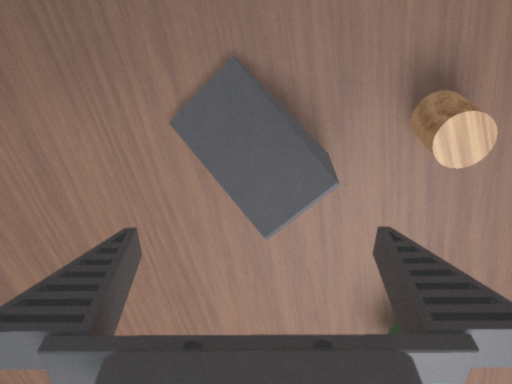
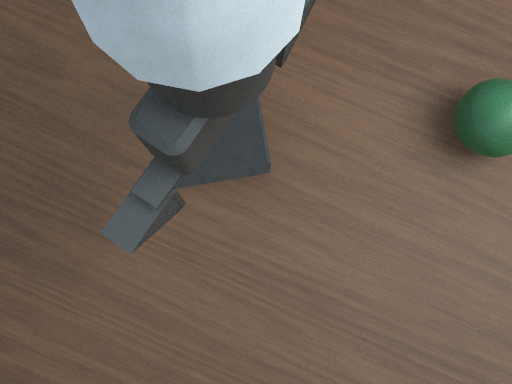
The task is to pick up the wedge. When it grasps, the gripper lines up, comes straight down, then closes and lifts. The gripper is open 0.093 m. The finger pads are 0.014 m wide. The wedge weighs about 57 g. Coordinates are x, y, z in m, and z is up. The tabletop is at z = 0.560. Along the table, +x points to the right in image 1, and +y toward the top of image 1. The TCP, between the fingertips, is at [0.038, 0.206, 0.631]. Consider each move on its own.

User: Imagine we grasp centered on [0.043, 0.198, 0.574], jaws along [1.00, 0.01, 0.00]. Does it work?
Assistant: No

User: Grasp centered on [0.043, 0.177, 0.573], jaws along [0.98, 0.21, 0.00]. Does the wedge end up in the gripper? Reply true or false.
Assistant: false
